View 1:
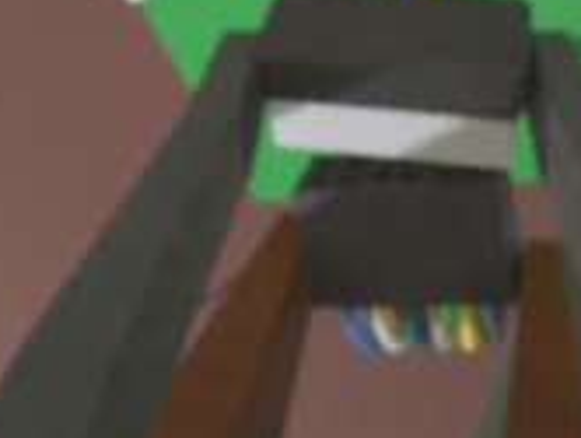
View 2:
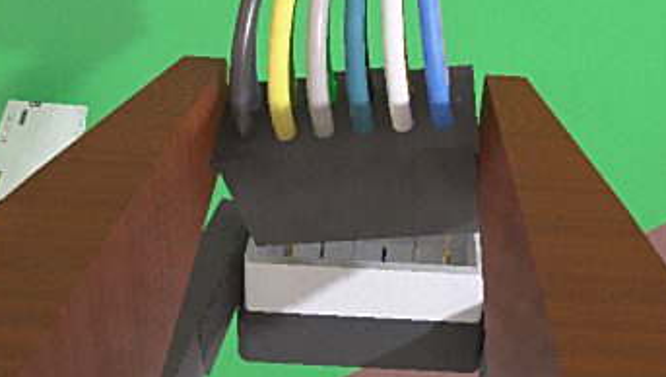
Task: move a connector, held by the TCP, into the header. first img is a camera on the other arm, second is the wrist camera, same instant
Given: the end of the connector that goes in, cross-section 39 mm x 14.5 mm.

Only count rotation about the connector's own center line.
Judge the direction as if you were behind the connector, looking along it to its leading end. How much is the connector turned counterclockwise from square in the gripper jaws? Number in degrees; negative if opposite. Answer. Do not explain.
2
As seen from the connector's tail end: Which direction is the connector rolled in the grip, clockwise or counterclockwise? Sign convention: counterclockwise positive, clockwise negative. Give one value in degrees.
2
